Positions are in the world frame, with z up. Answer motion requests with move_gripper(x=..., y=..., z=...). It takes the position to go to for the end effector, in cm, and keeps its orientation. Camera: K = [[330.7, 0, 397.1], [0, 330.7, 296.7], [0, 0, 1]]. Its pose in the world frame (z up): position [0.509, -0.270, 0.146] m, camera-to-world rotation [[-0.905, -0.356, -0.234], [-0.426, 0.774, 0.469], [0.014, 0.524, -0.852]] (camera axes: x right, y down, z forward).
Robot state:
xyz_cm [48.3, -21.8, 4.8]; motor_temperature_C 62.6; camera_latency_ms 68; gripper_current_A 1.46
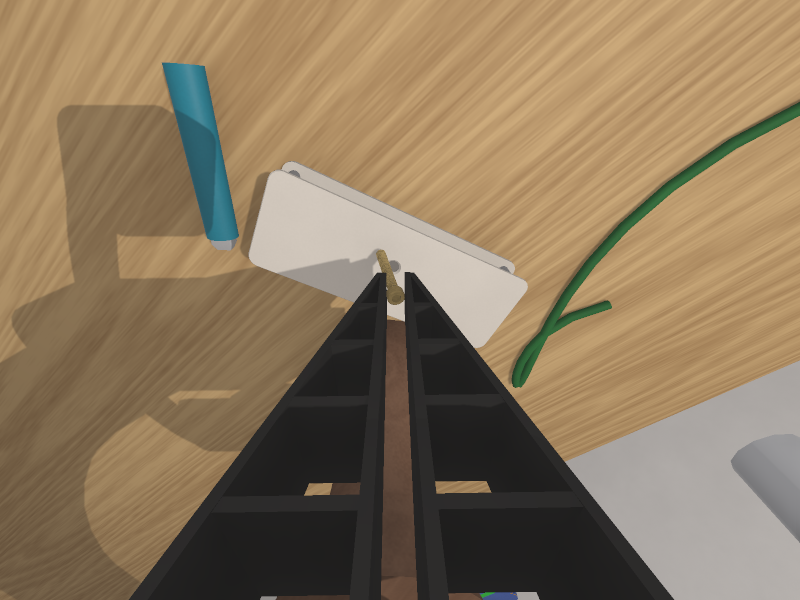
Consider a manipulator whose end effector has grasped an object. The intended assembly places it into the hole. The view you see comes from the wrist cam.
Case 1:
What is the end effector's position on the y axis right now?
-21.8
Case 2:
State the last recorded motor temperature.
62.6 C
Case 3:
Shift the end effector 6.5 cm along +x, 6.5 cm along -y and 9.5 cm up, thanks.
move_gripper(x=54.8, y=-28.3, z=14.3)
